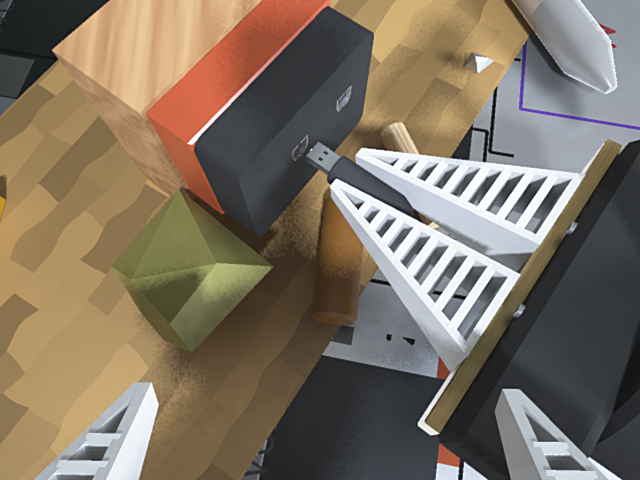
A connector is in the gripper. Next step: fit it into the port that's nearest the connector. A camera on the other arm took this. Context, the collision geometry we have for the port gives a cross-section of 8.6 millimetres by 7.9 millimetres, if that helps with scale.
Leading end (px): (312, 152)
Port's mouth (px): (300, 149)
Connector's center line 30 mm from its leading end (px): (371, 193)
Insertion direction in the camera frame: [-0.79, -0.57, 0.20]
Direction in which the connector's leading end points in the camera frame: [-0.79, -0.57, 0.20]
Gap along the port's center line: 6.2 mm
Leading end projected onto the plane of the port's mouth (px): (300, 144)
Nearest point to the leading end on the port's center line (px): (311, 157)
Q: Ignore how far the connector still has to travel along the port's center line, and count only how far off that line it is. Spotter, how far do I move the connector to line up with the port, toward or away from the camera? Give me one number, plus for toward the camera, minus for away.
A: -3.0 mm
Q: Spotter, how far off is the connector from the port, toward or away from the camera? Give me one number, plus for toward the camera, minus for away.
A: +3.0 mm
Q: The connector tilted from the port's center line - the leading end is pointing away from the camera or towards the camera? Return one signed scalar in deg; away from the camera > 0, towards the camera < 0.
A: 0
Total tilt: 0°
